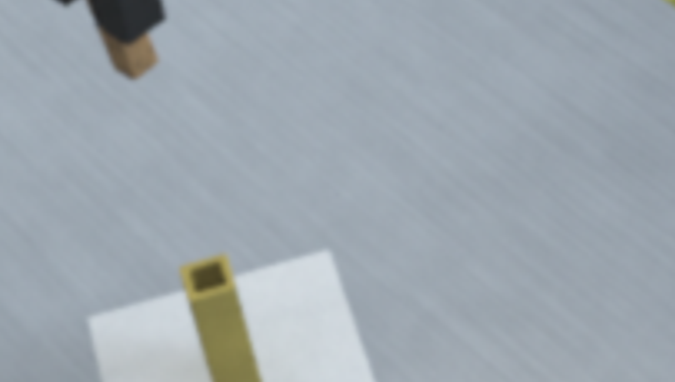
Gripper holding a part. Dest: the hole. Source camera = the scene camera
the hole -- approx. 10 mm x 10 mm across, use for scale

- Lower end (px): [137, 66]
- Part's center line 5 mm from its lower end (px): [131, 52]
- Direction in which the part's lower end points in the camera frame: [0.18, 0.68, 0.71]
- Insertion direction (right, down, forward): [0.09, 0.66, 0.74]
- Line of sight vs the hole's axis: 43°
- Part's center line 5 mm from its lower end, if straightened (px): [133, 52]
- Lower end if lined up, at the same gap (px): [146, 64]
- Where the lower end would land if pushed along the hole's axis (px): [199, 278]
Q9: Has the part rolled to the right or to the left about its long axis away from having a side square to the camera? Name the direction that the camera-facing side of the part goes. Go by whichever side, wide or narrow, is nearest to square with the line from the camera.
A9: Right
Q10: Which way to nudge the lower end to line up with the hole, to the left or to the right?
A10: Right
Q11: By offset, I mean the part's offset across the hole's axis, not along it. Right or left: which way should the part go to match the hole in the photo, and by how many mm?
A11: Right, 2.5 mm
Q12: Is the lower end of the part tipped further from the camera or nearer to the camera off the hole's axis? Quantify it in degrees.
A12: Can't tell exactly from this view: somewhere between 10° nearer and 26° further. A closer look or another angle would help.
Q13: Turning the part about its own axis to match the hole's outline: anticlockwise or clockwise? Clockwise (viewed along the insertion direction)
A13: Clockwise
